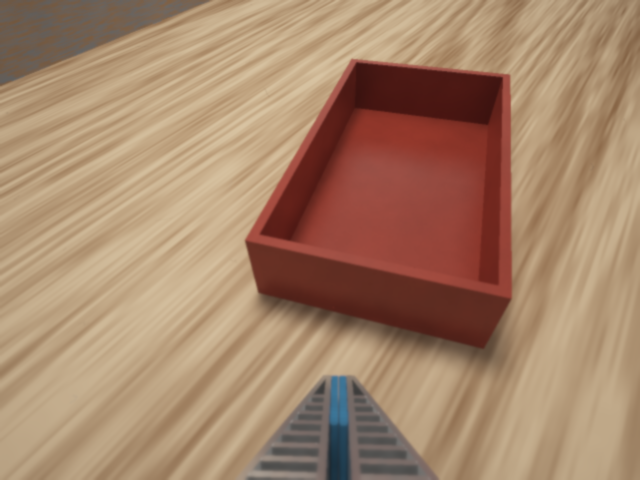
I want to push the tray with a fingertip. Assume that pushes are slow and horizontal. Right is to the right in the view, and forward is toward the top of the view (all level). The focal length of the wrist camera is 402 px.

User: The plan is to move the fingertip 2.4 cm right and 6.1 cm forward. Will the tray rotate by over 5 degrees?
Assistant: No

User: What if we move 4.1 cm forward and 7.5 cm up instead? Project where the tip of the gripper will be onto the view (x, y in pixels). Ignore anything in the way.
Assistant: (334, 129)
